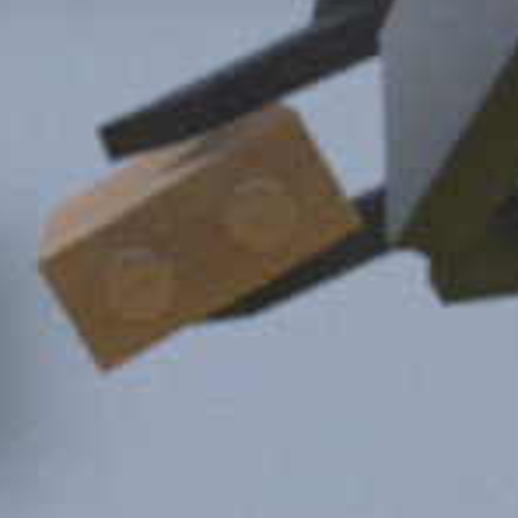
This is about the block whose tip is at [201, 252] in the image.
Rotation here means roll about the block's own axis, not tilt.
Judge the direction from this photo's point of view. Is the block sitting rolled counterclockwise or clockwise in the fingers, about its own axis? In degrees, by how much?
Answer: counterclockwise, 9.7°
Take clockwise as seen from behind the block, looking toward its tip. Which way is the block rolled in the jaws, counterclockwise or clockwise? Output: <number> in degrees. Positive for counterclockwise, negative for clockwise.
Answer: -9.7
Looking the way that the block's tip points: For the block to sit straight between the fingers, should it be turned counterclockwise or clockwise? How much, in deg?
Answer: counterclockwise, 9.7°
